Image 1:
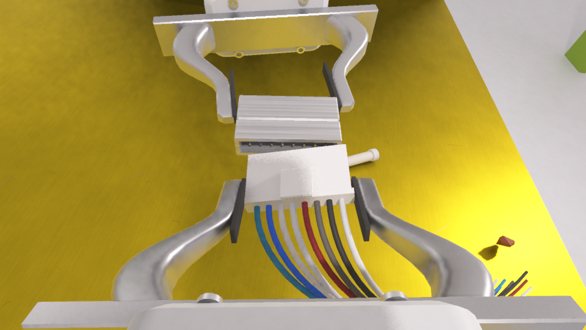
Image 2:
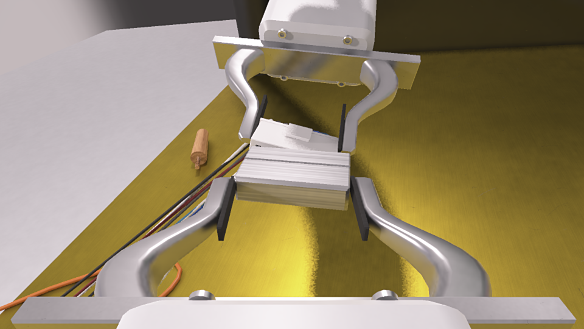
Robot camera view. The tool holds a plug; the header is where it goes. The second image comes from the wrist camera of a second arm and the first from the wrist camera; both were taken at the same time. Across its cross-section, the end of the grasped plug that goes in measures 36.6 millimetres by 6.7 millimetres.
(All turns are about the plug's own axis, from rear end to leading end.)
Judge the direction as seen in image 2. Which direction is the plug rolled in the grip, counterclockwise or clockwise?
clockwise
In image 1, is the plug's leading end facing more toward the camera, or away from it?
away
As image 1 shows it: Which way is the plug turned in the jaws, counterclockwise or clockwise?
counterclockwise
